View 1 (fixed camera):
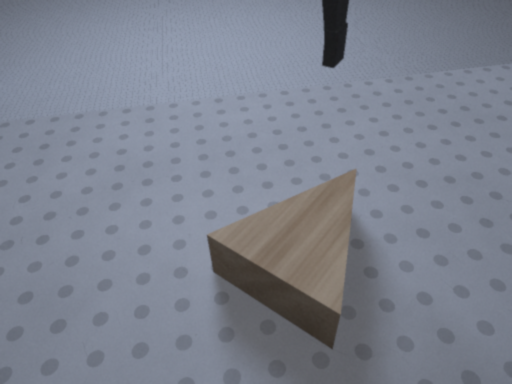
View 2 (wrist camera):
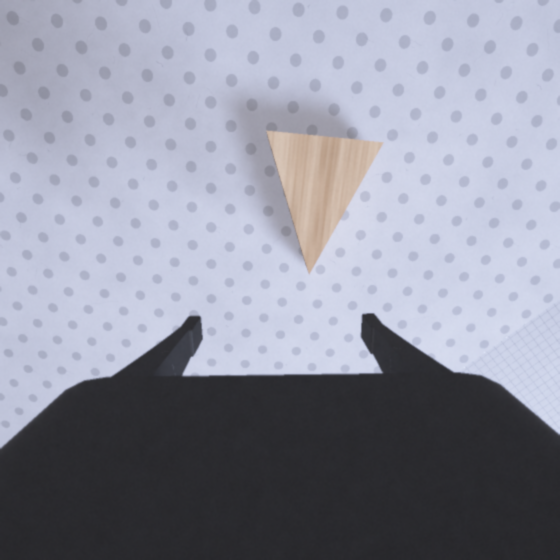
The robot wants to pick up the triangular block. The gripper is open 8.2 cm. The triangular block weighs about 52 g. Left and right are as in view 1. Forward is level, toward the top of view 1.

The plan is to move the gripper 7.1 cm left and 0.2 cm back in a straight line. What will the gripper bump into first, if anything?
Nothing
